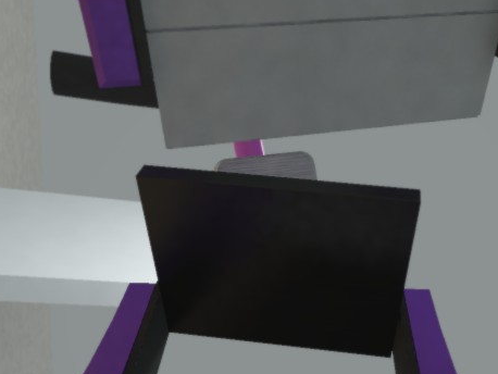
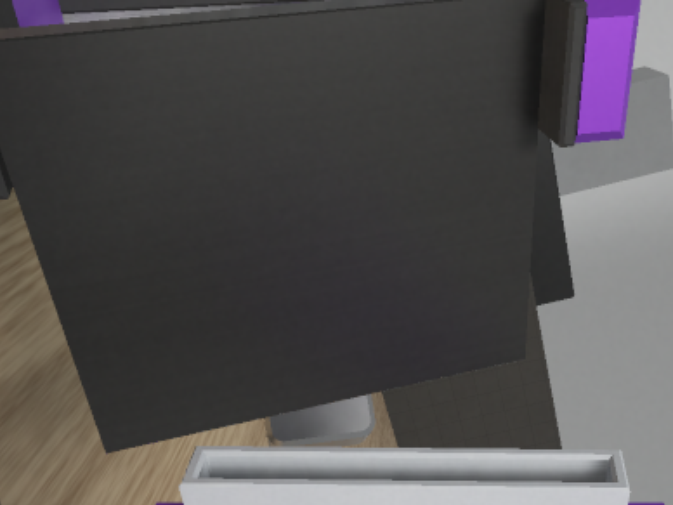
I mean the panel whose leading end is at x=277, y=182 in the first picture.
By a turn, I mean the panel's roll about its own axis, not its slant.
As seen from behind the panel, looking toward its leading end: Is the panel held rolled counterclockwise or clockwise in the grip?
counterclockwise
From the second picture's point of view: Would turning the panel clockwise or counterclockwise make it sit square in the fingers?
clockwise
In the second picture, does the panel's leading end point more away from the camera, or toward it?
away
